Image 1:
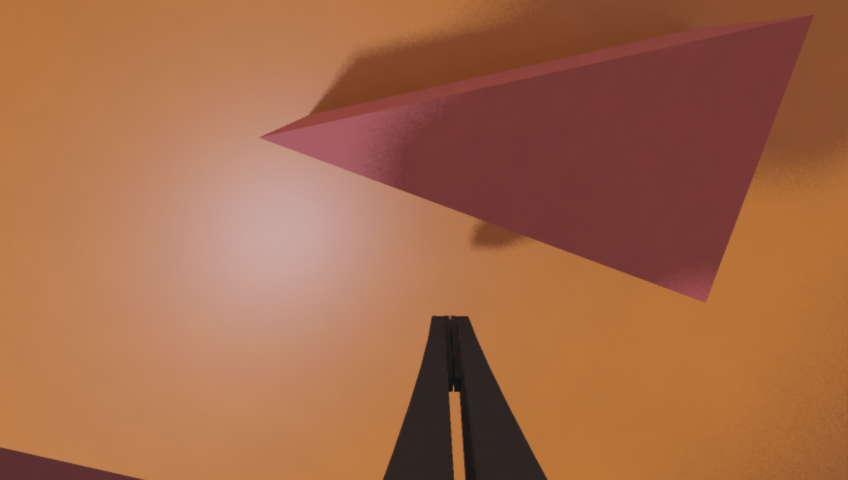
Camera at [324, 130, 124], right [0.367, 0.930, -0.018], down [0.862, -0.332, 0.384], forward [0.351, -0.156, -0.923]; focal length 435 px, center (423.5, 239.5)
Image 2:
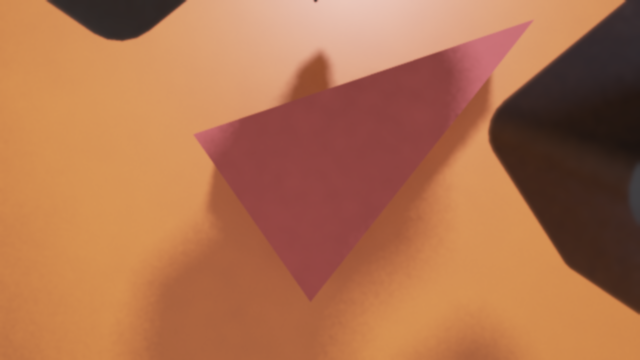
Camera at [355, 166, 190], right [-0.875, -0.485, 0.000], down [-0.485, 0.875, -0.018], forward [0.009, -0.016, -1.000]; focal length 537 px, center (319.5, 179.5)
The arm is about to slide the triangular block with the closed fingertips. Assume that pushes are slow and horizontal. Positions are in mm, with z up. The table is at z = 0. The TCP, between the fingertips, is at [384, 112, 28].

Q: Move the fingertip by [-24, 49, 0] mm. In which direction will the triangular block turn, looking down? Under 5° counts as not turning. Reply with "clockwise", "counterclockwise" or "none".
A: counterclockwise

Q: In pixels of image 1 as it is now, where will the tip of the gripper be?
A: [621, 167]
